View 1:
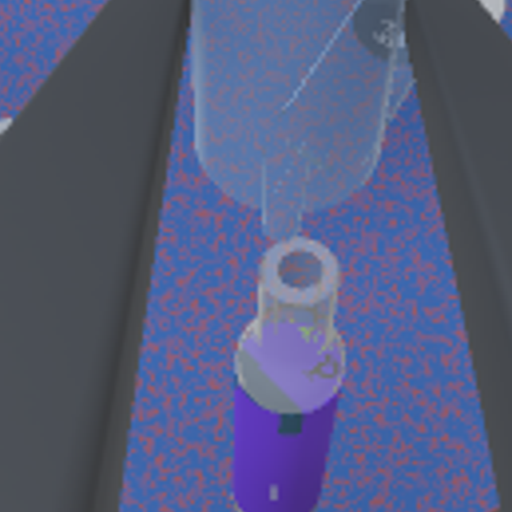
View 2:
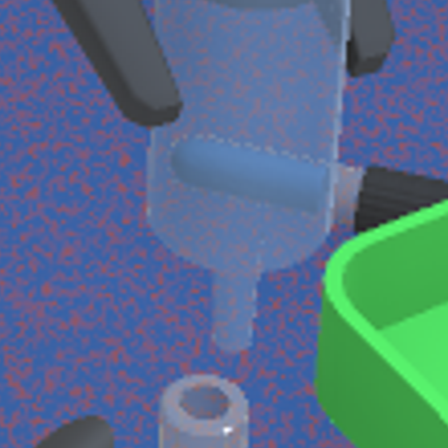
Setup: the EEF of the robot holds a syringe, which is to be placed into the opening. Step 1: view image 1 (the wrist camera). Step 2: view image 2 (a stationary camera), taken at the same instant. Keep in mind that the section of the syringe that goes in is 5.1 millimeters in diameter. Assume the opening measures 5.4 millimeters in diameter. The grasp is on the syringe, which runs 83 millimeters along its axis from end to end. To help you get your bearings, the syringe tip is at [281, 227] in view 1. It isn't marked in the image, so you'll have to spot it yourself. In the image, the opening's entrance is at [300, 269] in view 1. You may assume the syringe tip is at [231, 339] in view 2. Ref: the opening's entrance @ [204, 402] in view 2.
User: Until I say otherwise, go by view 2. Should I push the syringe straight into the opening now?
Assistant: Not yet. Move the syringe 2 mm to the left and 1 mm toward the viewer. Then guide it straight in.

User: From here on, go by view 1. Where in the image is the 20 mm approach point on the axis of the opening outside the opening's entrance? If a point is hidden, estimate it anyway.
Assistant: [310, 171]

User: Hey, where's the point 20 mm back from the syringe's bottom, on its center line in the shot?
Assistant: [289, 121]

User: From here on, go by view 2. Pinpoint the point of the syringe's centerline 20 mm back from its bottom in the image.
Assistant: [240, 193]

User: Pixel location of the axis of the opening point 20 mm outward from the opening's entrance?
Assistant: [212, 262]

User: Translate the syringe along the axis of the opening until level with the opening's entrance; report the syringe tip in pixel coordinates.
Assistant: [227, 397]

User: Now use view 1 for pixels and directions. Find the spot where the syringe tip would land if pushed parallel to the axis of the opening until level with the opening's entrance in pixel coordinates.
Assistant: [278, 266]
